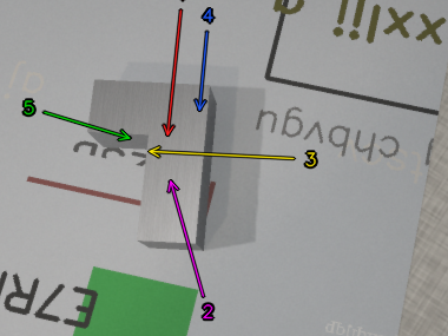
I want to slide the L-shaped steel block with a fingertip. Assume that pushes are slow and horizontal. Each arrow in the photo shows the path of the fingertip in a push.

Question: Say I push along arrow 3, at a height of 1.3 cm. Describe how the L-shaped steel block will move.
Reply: It slides along with almost no turn.
